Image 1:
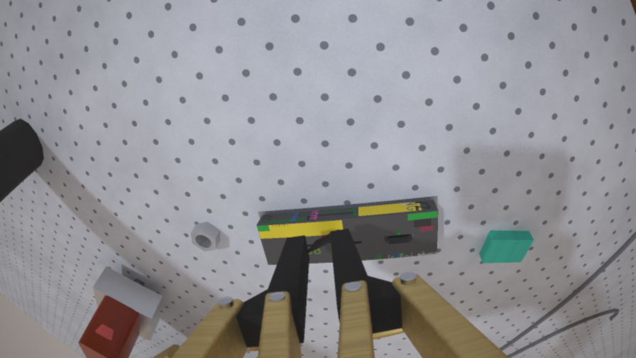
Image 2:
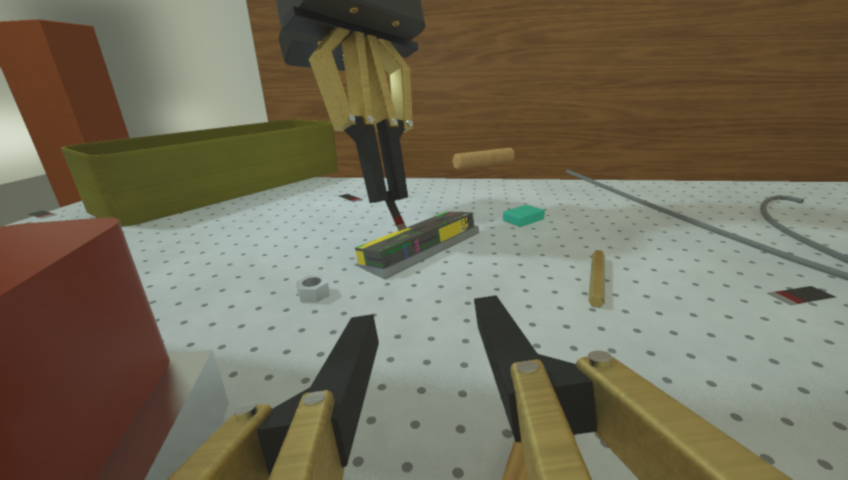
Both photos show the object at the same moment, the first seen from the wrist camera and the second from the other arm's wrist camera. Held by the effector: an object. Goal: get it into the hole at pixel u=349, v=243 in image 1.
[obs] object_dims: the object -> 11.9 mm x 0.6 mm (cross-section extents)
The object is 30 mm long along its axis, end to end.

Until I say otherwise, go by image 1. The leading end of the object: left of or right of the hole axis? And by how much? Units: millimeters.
Left, 11.2 mm
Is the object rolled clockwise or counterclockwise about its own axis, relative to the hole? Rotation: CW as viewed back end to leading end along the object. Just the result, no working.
Counterclockwise
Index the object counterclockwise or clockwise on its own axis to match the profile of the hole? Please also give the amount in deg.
Clockwise, 20.2°
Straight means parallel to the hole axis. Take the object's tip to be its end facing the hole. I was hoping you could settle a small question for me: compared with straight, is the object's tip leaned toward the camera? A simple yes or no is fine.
No
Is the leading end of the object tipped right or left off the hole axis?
Right
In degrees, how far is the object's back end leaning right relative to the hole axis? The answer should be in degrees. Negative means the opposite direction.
-4.6
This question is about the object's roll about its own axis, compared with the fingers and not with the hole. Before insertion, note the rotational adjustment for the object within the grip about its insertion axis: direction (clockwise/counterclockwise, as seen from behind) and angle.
Clockwise, 16.9°
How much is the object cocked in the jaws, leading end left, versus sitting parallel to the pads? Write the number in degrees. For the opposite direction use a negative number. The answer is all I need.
-8.1
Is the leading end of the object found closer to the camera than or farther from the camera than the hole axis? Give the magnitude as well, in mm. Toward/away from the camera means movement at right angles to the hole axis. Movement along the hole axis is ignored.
Closer, 4.6 mm
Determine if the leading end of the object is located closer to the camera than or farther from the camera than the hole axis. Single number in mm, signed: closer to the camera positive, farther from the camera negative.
+4.6
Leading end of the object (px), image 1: (328, 234)
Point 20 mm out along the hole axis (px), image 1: (347, 267)
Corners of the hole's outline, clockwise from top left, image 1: (336, 243), (361, 241), (361, 243), (337, 245)
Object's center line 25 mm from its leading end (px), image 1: (319, 245)
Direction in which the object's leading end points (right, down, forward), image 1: [0.17, -0.02, 0.98]
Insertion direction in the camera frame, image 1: [0.13, -0.39, 0.91]
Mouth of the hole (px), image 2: (420, 228)
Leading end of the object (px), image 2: (402, 229)
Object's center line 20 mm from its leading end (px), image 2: (391, 203)
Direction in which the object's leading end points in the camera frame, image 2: [0.41, 0.91, -0.02]
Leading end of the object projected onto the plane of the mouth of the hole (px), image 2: (403, 231)
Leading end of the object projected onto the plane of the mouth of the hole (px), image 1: (328, 233)
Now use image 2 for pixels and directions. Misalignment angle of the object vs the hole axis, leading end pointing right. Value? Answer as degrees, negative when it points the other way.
+13.9
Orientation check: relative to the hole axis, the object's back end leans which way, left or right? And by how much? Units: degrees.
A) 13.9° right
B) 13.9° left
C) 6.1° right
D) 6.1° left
B
